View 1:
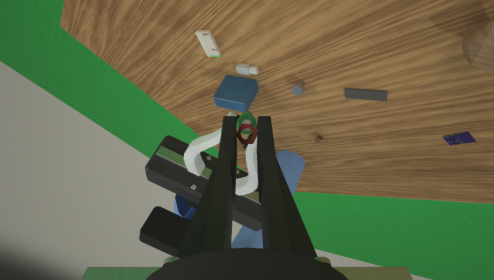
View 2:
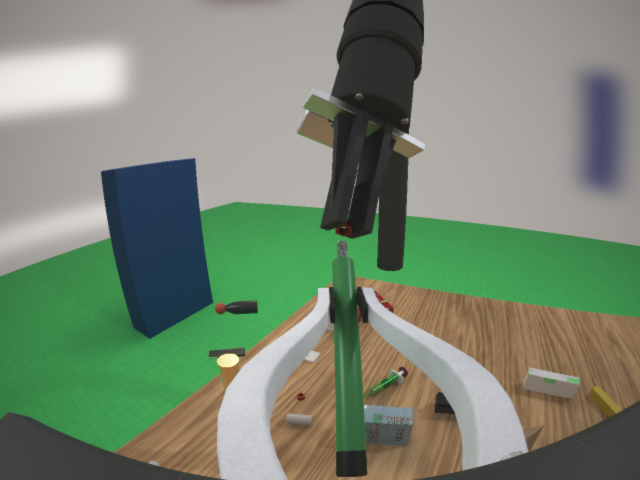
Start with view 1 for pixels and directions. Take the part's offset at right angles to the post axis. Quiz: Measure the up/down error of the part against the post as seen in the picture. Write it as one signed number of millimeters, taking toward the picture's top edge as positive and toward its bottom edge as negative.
-3 mm
